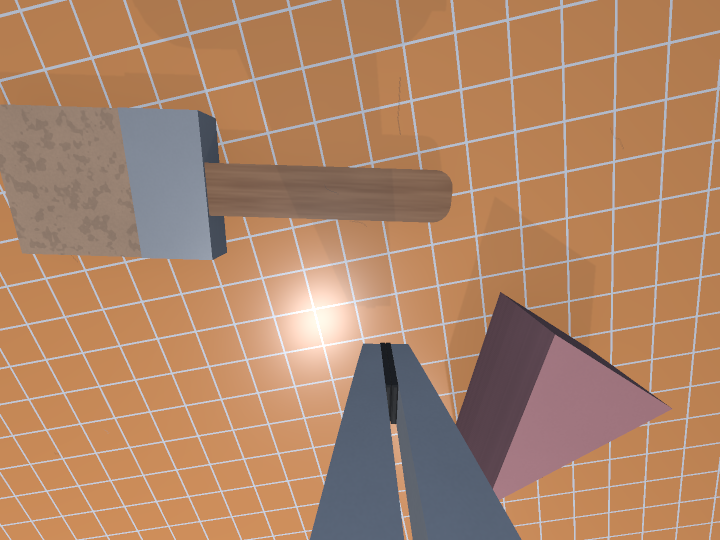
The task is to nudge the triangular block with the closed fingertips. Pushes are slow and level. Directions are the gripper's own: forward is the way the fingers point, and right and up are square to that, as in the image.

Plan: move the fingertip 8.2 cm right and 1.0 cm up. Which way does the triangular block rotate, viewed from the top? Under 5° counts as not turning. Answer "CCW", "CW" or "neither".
CW

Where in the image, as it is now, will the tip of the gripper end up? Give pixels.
(606, 337)

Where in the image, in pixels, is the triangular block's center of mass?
(536, 385)

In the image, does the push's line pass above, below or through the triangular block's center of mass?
Above it

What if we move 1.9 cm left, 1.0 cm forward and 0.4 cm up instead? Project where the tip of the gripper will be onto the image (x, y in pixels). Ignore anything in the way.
(337, 336)

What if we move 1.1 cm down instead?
(383, 382)
